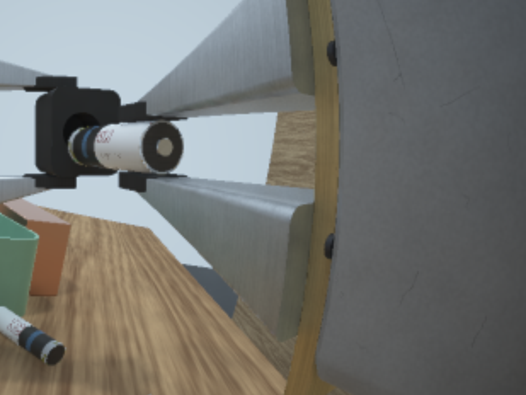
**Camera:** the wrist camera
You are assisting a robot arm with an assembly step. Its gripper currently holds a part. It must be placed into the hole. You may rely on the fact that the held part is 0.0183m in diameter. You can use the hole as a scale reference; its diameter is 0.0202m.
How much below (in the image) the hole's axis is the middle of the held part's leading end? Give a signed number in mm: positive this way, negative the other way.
6.5
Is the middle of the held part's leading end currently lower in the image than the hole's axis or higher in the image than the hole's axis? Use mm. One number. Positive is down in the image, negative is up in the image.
6.5
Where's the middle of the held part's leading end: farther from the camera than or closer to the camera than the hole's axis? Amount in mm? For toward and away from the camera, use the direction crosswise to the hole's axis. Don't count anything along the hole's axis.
1.3 mm farther
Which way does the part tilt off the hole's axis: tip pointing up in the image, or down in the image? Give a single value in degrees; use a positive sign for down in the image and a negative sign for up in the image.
0
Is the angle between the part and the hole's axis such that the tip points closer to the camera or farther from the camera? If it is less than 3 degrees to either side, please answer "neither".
neither
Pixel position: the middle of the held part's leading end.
(85, 146)
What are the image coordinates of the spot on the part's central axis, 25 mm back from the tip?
(109, 146)
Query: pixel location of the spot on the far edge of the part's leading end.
(102, 145)
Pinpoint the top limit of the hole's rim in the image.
(82, 112)
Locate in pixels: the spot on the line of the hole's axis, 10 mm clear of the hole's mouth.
(91, 132)
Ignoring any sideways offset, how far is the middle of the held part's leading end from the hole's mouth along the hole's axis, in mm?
0.2 mm
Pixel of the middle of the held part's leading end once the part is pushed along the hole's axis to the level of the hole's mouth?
(85, 146)
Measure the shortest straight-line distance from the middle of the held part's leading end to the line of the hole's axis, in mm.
6.7
